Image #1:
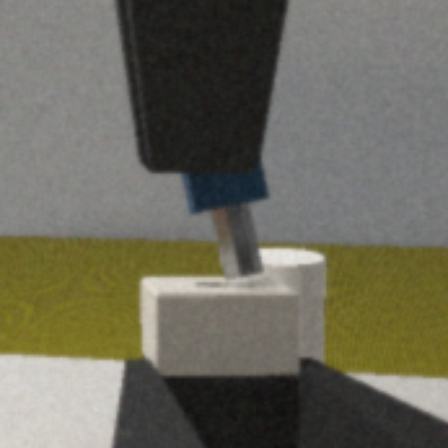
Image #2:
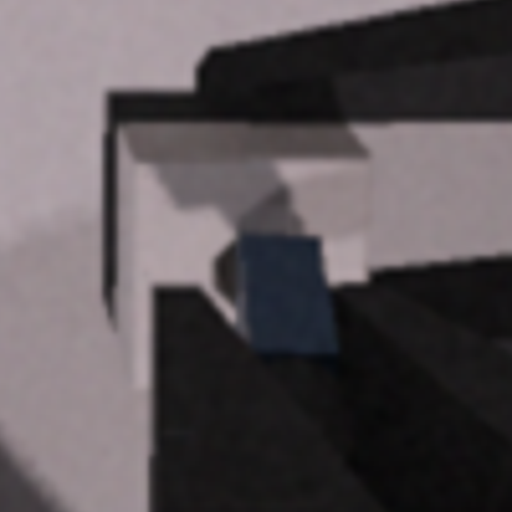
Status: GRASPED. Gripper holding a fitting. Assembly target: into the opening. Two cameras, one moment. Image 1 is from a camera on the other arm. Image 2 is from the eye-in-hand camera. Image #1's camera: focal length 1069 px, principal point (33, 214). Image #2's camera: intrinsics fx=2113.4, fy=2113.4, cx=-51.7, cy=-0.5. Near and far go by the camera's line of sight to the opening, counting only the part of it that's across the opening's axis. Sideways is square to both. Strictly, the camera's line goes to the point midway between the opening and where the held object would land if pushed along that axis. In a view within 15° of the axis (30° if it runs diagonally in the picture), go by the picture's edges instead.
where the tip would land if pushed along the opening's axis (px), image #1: (244, 285)
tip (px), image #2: (269, 231)
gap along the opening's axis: 1.2 mm
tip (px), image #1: (244, 276)
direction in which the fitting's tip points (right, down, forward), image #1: [0.20, 0.98, -0.06]

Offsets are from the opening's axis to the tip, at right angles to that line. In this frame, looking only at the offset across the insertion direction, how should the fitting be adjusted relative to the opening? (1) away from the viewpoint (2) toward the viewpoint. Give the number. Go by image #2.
1

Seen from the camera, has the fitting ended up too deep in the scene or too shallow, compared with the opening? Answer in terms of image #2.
Too shallow
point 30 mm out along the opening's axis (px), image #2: (326, 418)
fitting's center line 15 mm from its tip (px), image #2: (280, 331)

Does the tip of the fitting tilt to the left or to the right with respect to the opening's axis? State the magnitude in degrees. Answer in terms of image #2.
right, 11.2 degrees

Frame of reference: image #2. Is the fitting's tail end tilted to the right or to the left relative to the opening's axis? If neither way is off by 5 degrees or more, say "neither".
left
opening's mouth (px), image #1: (215, 284)
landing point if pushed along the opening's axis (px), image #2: (267, 226)
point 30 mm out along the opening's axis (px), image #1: (215, 70)

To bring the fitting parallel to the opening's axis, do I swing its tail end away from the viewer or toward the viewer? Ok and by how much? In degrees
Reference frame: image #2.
toward, 6.9 degrees
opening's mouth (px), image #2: (250, 273)

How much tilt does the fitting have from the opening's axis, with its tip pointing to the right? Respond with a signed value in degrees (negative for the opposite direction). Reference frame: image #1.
12.4
